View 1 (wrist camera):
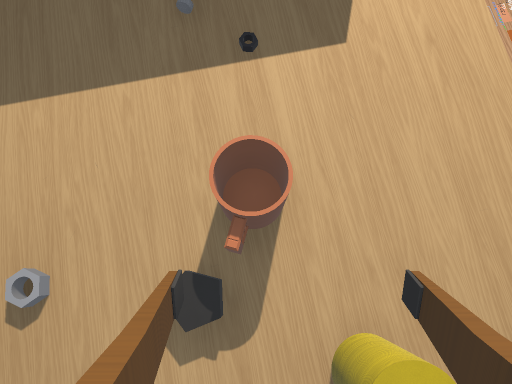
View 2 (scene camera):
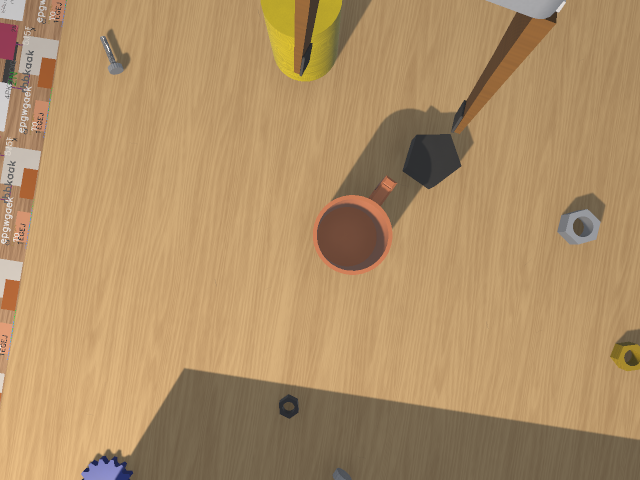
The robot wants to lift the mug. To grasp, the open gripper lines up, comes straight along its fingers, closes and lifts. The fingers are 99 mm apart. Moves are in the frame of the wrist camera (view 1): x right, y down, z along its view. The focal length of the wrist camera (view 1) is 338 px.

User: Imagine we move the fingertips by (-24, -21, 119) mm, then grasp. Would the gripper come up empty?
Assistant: Yes.

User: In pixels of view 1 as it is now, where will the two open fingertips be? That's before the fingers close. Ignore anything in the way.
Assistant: (185, 217) and (308, 217)

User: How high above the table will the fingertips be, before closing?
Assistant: 84 mm

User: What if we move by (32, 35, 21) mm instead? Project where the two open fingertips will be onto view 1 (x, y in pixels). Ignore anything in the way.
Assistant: (254, 341) and (447, 341)

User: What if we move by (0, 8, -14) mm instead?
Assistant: (175, 314) and (418, 314)

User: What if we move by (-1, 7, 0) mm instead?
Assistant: (182, 301) and (402, 301)

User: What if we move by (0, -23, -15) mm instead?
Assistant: (175, 238) and (418, 238)

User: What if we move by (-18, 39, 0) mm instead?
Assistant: (142, 370) and (362, 370)

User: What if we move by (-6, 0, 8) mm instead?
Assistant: (174, 279) and (383, 279)

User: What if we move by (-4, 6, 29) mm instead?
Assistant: (186, 281) and (372, 281)

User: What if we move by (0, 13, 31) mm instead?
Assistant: (196, 293) and (378, 293)
